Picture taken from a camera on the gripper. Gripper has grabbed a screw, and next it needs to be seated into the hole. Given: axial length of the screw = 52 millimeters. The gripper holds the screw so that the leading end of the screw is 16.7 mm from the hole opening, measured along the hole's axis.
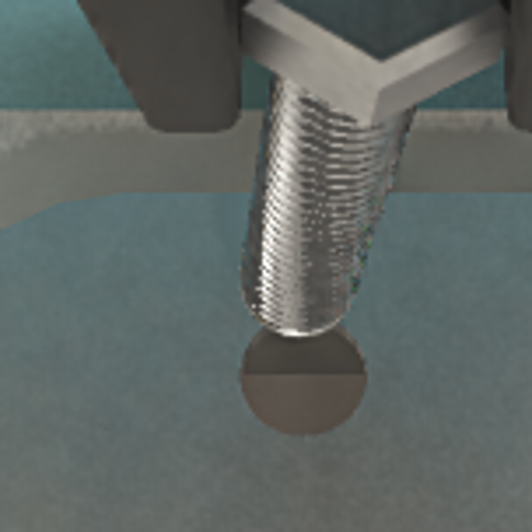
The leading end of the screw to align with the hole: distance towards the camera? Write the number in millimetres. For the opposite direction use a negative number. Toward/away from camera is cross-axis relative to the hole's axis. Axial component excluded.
1.7

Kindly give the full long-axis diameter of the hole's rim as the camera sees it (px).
127 px

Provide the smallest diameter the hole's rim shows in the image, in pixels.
122 px

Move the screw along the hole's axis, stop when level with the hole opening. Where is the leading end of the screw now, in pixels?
(304, 351)

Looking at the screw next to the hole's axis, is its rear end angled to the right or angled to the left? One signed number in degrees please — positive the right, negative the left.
6

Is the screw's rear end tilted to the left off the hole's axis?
No

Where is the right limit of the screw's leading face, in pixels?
(355, 278)

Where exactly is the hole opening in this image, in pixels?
(303, 374)

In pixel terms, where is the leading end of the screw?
(297, 282)

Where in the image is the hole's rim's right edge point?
(366, 368)

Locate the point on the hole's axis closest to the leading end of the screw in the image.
(296, 307)

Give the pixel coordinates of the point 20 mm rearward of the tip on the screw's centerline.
(323, 176)

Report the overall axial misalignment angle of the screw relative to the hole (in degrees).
6°
